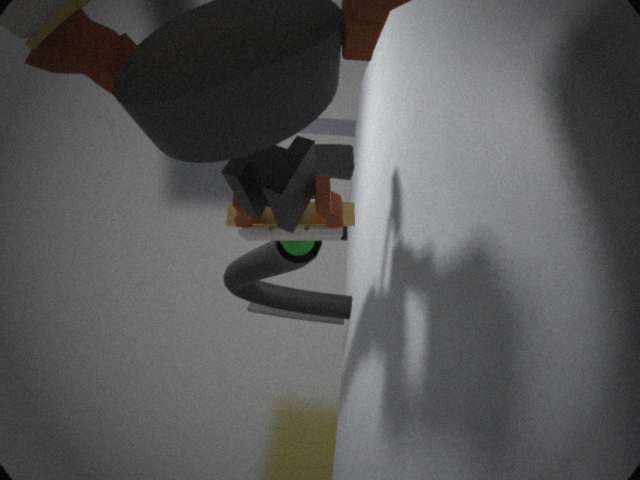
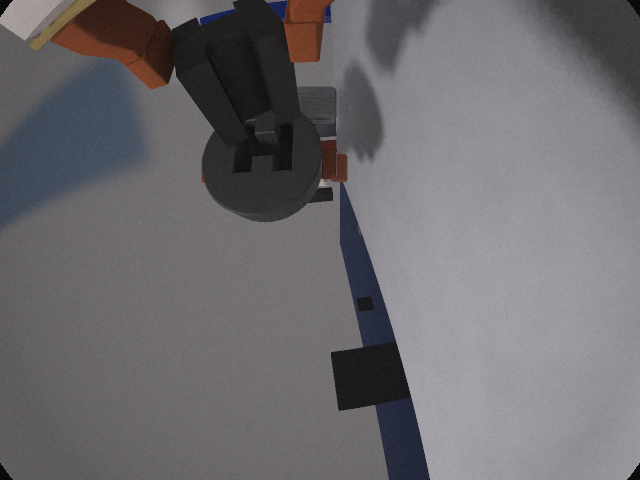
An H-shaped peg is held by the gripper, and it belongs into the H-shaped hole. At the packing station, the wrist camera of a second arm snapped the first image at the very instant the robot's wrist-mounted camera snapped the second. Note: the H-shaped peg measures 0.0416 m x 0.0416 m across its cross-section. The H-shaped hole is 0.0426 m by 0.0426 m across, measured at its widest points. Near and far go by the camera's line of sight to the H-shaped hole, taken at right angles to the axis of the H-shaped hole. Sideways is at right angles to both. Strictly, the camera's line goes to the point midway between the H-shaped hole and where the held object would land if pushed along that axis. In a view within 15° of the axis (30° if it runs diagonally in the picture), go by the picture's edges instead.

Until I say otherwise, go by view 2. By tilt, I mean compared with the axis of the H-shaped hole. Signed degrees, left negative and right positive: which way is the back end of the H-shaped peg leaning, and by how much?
+2°

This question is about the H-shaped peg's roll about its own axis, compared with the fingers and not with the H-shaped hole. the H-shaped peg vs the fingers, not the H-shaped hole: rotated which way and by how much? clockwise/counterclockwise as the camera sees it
counterclockwise, 24°

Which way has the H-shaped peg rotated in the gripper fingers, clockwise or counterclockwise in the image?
Counterclockwise

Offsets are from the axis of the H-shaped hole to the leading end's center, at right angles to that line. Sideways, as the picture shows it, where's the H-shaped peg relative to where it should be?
Too far right

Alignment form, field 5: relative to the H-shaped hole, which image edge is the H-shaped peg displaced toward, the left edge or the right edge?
Right edge

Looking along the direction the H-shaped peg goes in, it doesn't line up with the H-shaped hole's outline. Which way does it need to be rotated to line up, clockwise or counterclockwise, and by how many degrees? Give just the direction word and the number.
clockwise 24

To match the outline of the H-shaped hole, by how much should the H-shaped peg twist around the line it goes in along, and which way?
Clockwise, 24°.

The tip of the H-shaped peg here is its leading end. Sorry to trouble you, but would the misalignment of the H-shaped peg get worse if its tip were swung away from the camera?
No

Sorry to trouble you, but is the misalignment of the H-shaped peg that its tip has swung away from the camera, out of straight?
No

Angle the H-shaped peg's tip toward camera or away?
away
